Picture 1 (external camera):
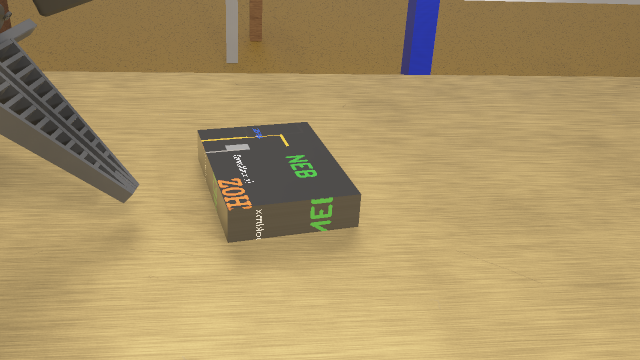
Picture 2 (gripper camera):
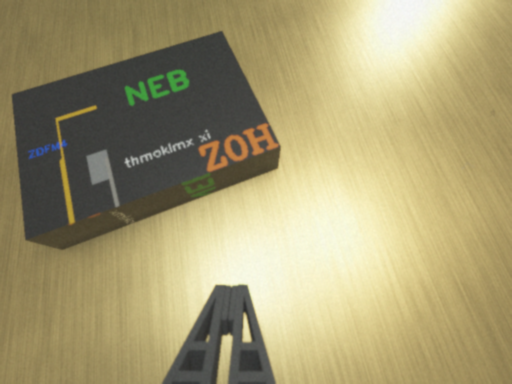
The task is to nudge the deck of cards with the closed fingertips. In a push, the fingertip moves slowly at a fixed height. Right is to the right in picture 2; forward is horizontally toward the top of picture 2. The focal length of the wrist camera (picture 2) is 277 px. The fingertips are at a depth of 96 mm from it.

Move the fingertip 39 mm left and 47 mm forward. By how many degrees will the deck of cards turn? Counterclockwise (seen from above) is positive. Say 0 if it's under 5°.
-12
